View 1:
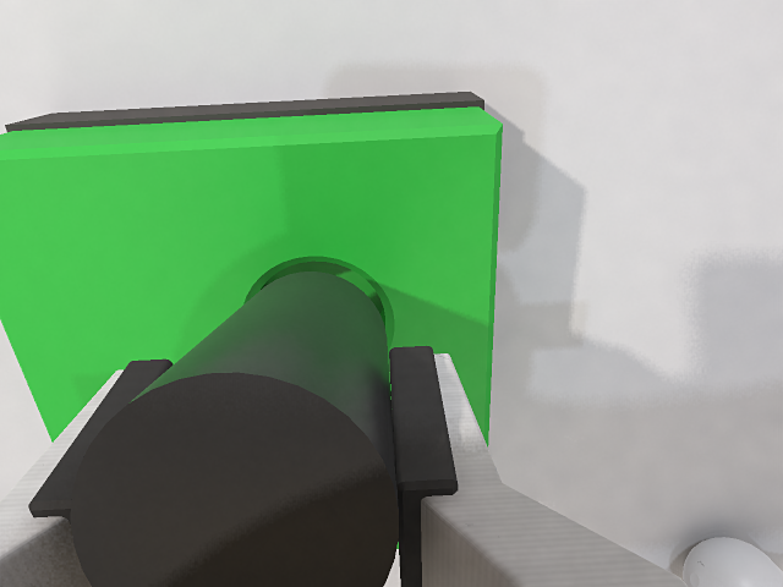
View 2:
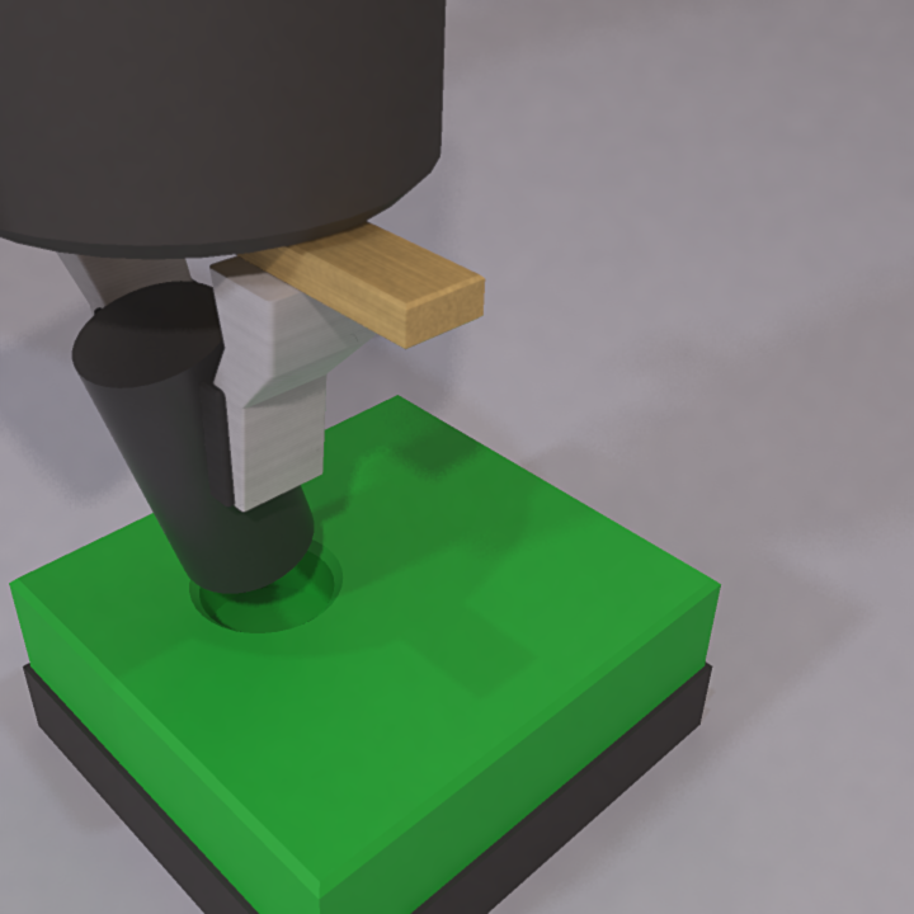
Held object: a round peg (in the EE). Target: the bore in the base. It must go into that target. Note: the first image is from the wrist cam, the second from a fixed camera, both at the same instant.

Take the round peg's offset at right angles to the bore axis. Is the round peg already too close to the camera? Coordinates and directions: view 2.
Yes
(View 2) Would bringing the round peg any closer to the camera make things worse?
Yes
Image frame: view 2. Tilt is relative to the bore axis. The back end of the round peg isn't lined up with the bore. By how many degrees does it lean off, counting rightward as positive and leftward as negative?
-13.0°
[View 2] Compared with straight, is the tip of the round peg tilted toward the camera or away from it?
The tip is tilted 8.1° away from the camera.
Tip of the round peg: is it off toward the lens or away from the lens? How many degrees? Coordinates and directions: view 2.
Away from the lens, 8.1°
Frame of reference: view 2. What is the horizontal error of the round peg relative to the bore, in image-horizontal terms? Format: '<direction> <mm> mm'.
left 2.7 mm
